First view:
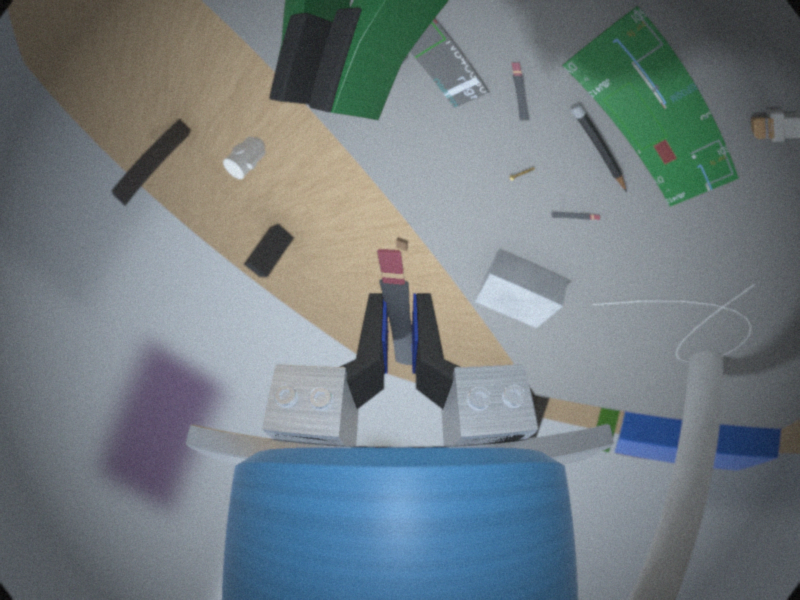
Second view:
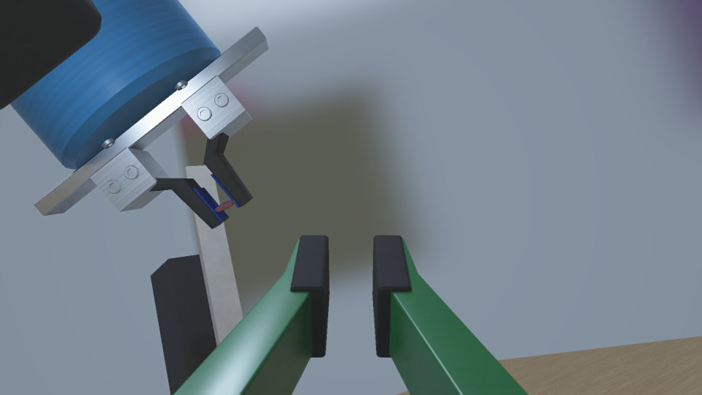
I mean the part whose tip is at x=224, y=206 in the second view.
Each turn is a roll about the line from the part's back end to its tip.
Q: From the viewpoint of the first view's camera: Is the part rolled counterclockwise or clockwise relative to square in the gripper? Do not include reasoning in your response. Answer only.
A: clockwise
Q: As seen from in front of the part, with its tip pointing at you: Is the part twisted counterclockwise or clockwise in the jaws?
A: clockwise
